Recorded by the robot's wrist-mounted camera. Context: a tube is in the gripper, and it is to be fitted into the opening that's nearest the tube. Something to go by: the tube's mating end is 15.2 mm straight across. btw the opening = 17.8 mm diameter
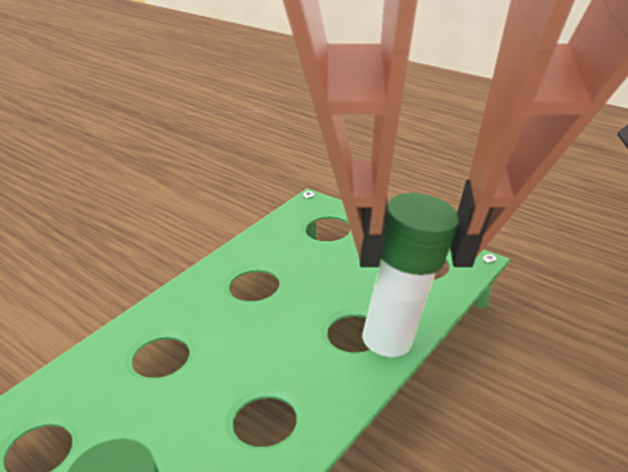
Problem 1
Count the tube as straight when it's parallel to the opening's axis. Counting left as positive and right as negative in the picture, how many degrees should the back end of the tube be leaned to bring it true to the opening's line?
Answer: 10.0°
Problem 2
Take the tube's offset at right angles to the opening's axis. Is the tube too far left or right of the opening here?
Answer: right
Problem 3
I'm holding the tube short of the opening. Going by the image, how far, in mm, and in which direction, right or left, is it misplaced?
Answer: 9.8 mm, right
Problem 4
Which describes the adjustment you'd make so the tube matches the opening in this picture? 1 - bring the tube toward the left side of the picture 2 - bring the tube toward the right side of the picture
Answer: 1
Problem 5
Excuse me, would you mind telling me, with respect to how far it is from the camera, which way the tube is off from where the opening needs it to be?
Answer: Too near the camera
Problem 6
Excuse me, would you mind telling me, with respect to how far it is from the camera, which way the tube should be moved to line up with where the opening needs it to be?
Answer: Farther from the camera
